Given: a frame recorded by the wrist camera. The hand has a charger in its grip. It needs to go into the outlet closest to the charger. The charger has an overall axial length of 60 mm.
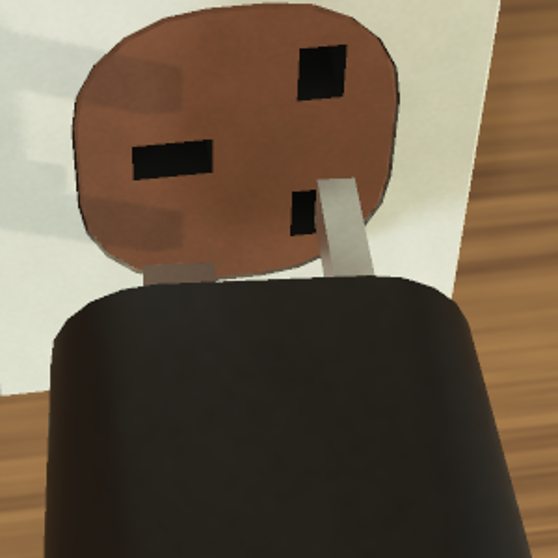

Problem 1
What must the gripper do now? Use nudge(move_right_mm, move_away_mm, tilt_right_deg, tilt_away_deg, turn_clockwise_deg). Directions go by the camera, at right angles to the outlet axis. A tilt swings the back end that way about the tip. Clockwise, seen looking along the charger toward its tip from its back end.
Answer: nudge(2.1, -7.2, 5, 1, 0)
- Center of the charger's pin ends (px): (244, 269)
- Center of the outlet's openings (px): (236, 153)
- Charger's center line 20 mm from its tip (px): (260, 416)
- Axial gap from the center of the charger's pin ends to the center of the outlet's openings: 11.3 mm
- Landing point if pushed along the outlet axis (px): (229, 199)
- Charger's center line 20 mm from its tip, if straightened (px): (276, 415)
